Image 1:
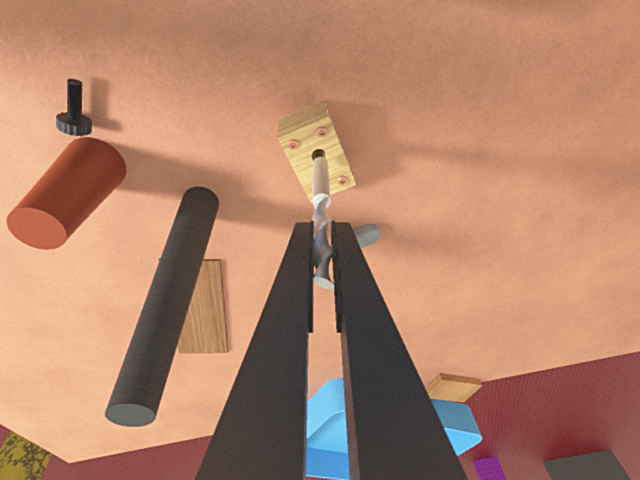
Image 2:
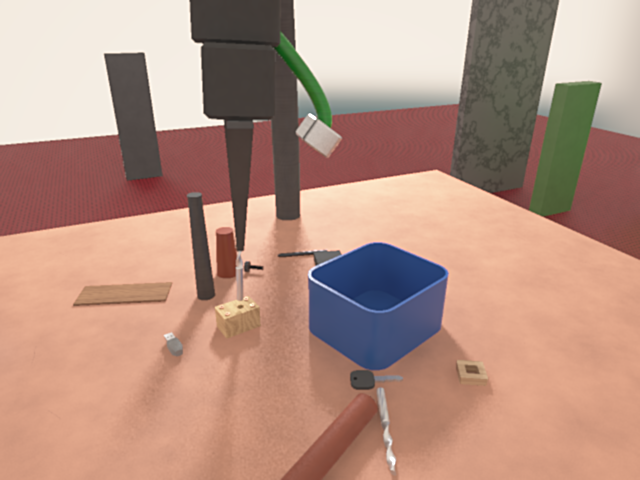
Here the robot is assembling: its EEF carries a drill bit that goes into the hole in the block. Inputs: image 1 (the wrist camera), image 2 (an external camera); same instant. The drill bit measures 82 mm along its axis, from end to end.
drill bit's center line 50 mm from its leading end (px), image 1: [322, 220]
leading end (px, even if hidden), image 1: [320, 163]
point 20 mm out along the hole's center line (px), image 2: [239, 290]
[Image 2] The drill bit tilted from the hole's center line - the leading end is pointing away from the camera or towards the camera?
towards
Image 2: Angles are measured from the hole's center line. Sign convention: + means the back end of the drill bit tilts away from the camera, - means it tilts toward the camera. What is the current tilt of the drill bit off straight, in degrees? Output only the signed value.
+4
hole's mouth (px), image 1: [319, 156]
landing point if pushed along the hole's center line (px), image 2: [240, 306]
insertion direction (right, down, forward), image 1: [-0.08, -0.61, 0.79]
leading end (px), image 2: [240, 299]
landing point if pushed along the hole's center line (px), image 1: [319, 155]
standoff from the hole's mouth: 8 mm
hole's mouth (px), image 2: [240, 306]
